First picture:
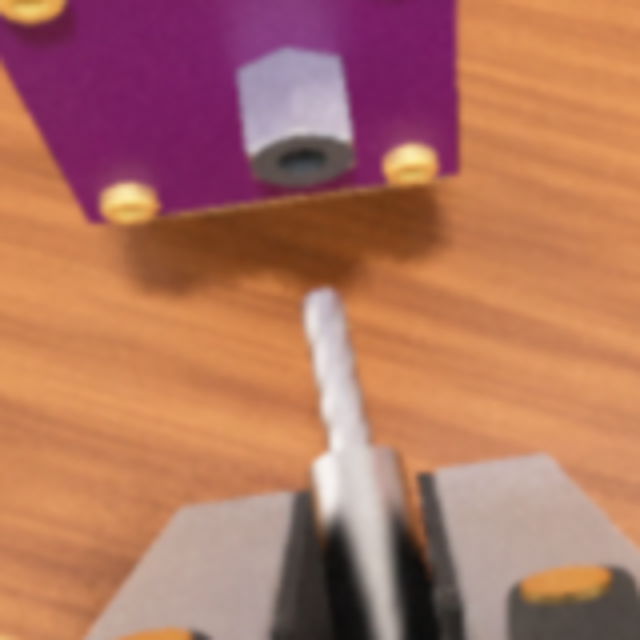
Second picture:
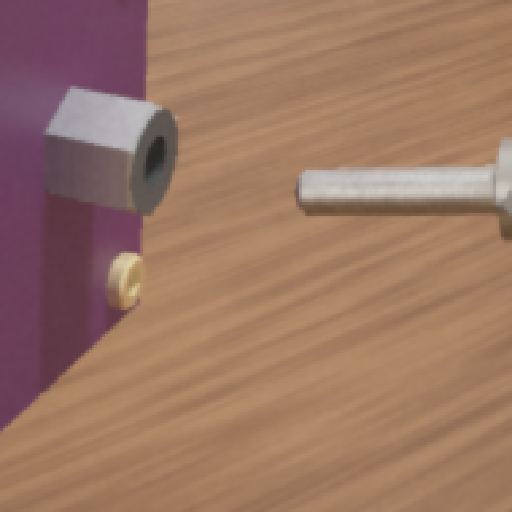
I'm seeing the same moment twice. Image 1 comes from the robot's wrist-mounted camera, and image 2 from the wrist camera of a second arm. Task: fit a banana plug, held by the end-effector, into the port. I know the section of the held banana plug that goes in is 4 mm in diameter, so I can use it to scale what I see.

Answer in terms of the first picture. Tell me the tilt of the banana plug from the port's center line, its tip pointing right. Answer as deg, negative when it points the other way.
-3.0
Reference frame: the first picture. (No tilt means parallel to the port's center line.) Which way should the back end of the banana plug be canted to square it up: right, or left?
It should be canted left.
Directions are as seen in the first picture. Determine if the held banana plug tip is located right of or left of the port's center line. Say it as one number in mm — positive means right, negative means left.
0
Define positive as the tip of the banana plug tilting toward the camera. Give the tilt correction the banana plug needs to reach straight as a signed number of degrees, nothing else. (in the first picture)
11.6
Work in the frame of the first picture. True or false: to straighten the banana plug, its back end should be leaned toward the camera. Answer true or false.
false
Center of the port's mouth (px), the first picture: [302, 160]
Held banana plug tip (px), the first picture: [320, 298]
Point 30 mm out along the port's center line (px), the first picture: [343, 466]
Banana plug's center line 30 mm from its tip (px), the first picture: [381, 599]
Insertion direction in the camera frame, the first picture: [-0.16, -0.94, 0.30]
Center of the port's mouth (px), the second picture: [155, 161]
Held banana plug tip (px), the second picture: [300, 192]
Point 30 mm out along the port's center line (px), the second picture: [479, 230]
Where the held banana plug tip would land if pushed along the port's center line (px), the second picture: [155, 161]
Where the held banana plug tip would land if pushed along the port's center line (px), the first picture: [302, 160]
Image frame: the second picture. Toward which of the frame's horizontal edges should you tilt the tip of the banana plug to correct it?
Toward the top edge
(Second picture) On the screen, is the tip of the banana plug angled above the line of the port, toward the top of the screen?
No
